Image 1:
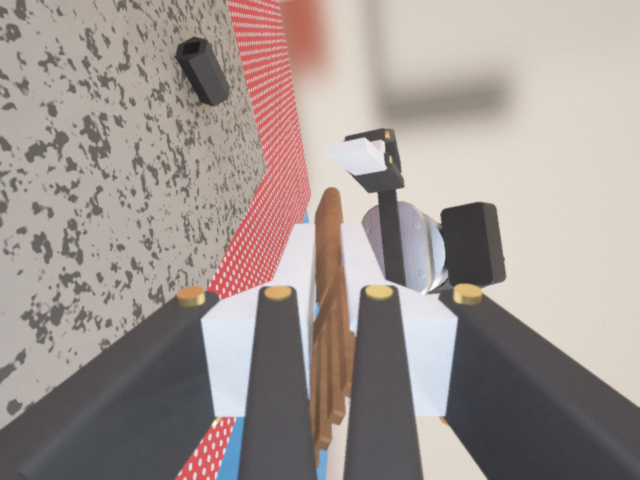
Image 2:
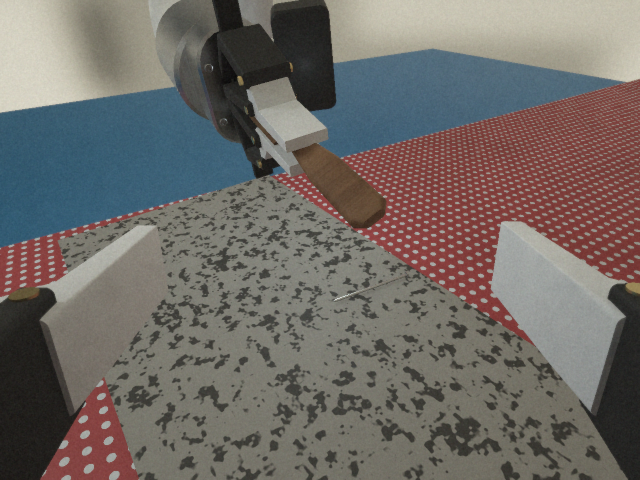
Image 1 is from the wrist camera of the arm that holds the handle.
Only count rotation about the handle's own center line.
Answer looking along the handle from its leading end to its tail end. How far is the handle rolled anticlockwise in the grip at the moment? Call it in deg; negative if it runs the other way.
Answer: 22
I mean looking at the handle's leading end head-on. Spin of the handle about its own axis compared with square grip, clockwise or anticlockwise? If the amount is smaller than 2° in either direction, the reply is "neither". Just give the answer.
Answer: Anticlockwise
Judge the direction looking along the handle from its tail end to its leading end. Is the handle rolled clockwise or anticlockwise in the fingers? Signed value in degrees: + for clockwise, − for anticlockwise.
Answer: 22
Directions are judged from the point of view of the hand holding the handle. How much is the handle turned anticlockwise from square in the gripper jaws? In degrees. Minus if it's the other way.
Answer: -22
